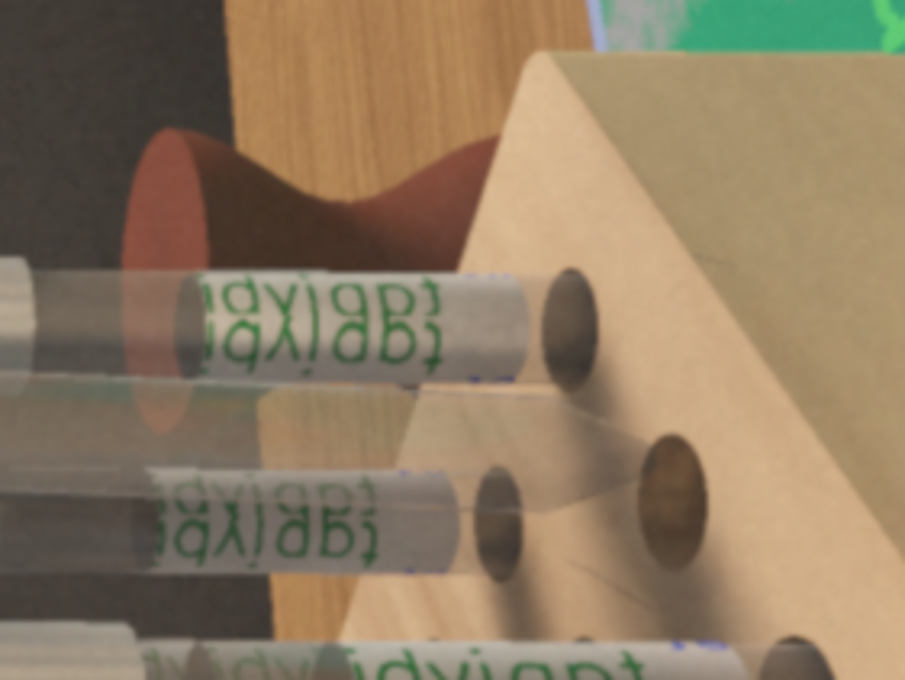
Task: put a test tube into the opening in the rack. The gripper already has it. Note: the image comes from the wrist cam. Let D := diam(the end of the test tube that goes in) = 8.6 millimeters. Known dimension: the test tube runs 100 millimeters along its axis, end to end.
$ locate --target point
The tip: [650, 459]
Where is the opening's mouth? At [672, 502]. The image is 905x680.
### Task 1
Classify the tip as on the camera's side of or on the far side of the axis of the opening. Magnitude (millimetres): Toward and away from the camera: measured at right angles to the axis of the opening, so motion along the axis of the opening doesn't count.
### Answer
far side, 2.7 mm

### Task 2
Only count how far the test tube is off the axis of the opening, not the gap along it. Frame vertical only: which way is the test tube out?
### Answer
Toward the top

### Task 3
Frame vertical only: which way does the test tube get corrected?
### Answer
Toward the bottom

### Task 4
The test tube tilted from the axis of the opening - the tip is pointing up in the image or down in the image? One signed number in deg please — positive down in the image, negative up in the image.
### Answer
2

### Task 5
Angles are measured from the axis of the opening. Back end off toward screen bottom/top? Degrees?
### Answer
Toward screen top, 2°

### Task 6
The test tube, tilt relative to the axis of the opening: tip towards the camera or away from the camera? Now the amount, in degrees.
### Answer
away, 1°

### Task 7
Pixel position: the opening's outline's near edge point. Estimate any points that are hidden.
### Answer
[708, 503]

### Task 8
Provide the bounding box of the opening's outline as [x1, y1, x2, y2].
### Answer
[637, 433, 708, 571]

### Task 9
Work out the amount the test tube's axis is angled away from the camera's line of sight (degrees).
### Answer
63°

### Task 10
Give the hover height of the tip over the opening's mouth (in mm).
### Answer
0.2 mm

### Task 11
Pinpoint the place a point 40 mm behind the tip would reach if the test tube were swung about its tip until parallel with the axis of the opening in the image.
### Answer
[100, 455]

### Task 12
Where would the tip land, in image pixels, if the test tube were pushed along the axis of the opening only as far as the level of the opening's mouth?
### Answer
[652, 459]
